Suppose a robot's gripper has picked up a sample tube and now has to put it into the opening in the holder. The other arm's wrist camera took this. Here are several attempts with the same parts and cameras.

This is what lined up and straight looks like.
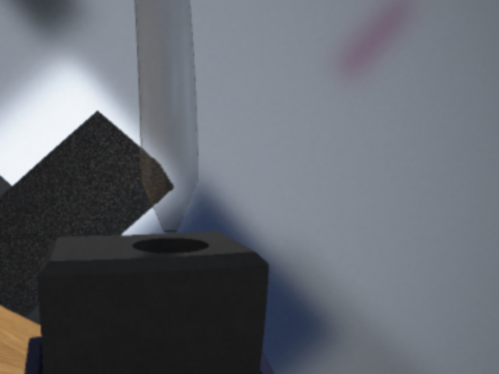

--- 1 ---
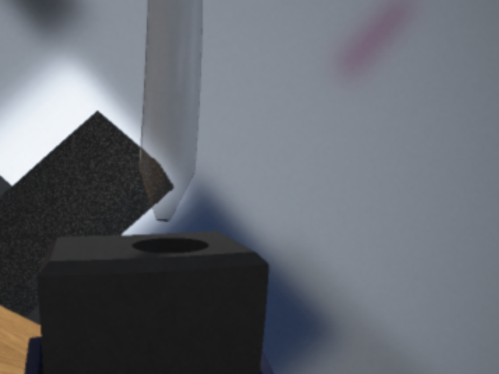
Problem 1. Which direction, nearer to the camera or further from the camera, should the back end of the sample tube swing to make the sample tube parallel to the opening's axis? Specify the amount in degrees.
further, 2°

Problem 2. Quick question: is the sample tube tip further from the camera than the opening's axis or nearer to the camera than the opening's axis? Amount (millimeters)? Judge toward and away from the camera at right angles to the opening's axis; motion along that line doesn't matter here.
further, 1.9 mm

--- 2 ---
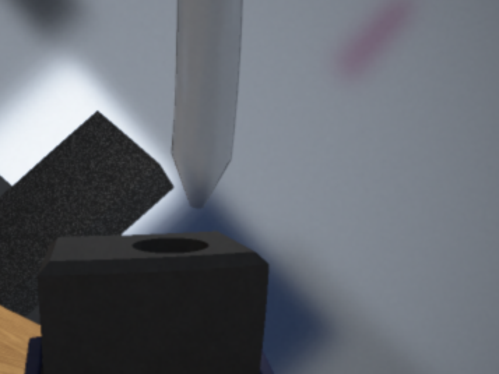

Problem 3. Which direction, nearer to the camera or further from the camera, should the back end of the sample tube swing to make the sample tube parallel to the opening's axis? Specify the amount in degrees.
further, 18°

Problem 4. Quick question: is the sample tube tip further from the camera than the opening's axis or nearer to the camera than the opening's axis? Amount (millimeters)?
nearer, 1.3 mm

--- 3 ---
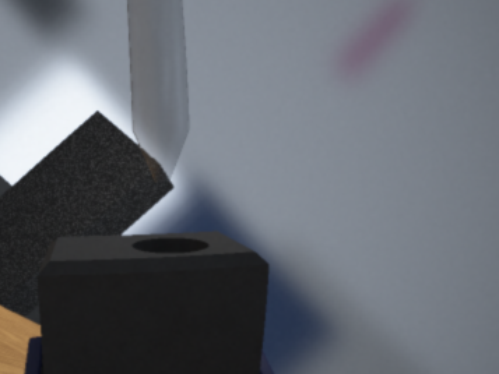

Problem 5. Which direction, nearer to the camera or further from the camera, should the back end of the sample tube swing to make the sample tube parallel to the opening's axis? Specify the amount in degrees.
0°

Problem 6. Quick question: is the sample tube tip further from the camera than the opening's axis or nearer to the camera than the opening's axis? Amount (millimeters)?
further, 0.4 mm
